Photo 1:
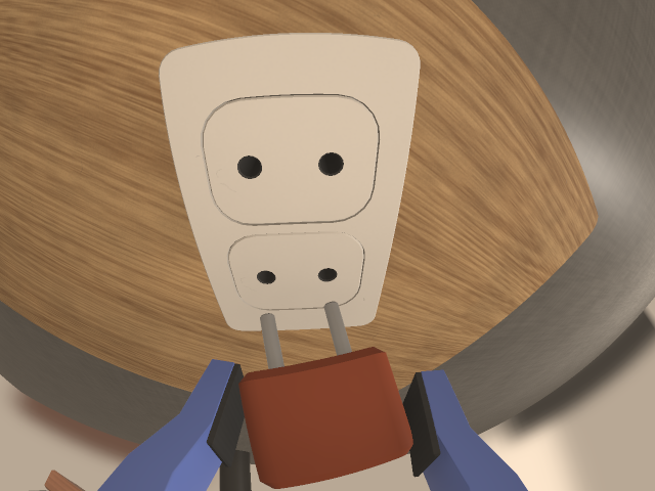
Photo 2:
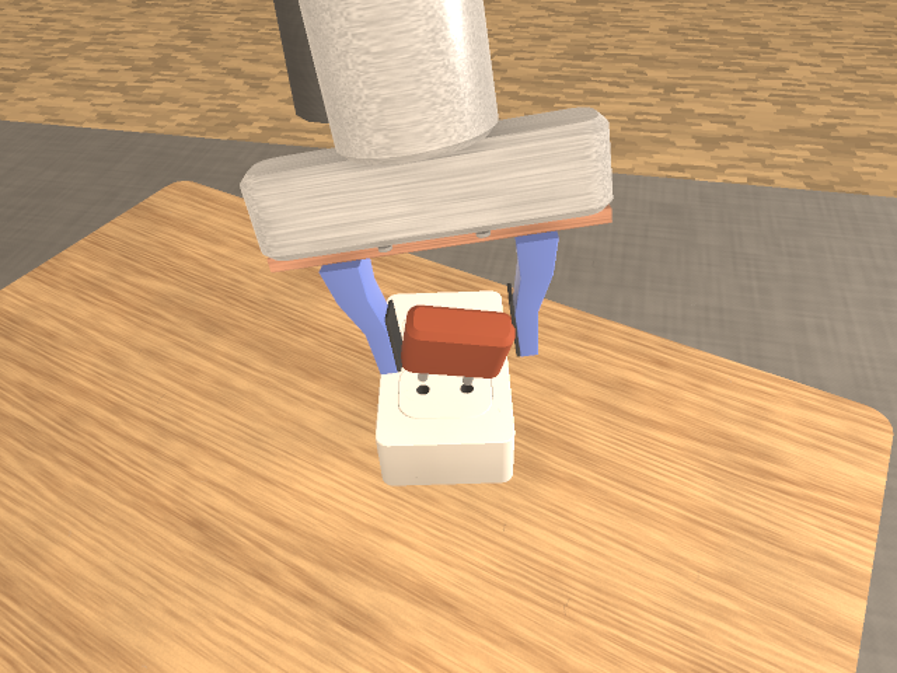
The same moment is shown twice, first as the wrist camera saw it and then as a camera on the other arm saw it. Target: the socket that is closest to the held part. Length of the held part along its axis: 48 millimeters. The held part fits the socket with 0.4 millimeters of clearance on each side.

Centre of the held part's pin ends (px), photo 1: [299, 309]
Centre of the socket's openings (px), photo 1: [296, 276]
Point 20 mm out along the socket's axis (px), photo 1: [297, 330]
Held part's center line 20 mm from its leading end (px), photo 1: [314, 376]
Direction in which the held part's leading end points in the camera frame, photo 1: [-0.24, -0.81, 0.54]
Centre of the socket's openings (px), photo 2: [444, 389]
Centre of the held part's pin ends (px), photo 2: [444, 379]
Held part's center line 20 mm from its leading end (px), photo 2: [451, 357]
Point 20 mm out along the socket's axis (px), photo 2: [443, 356]
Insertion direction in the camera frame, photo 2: [0.04, 0.73, 0.69]
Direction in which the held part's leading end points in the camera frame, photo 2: [-0.14, 0.49, 0.86]
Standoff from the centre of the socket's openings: 10 mm
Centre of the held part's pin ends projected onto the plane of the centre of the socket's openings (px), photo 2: [445, 395]
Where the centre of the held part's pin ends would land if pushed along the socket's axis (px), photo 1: [298, 284]
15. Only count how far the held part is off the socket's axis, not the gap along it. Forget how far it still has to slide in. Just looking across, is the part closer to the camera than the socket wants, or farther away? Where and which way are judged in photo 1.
farther away
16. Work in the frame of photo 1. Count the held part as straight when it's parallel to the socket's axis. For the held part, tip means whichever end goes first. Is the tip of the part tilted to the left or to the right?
The tip is tilted to the left.
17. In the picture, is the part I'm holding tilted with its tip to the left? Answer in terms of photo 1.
Yes
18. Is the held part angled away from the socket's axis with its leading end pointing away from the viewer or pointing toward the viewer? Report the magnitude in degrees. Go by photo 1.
17° toward
